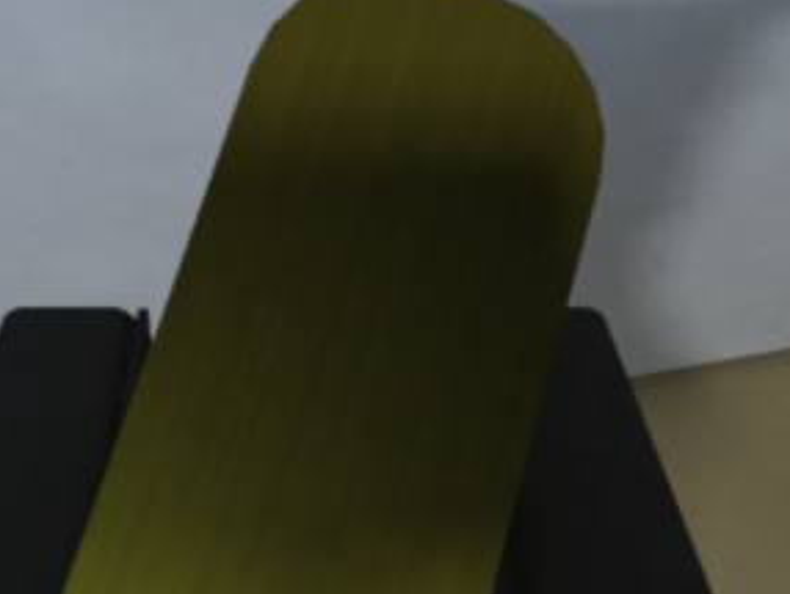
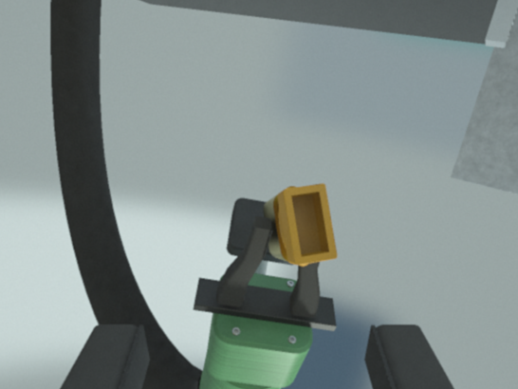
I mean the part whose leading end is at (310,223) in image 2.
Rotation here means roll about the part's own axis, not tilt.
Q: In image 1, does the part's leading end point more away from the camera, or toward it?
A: Away

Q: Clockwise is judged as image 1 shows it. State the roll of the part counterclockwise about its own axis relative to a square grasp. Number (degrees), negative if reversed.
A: -19
